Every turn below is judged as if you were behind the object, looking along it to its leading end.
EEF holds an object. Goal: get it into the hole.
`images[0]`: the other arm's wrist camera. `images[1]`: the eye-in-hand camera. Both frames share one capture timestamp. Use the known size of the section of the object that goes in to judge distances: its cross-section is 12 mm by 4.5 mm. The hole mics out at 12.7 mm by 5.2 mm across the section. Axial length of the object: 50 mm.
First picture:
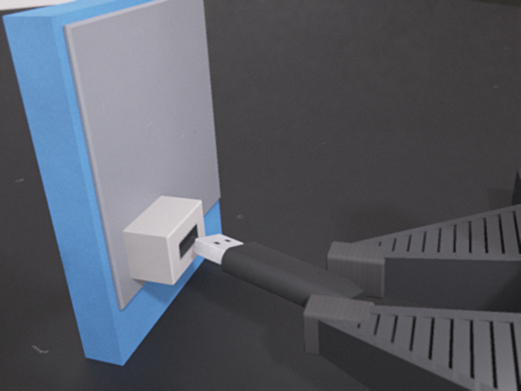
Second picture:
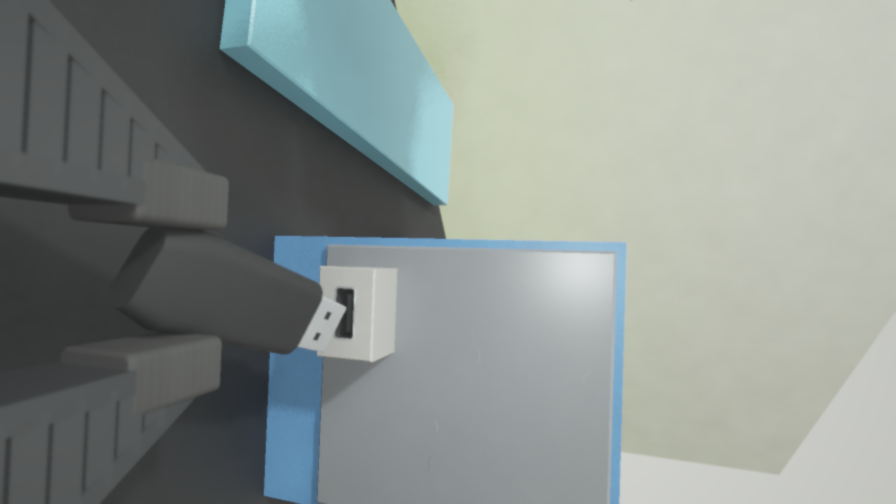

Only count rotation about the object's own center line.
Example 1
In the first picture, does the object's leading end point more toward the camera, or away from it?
away
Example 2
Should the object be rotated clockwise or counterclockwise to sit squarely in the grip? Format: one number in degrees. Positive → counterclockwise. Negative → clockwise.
19
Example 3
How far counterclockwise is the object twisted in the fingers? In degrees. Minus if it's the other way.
-19
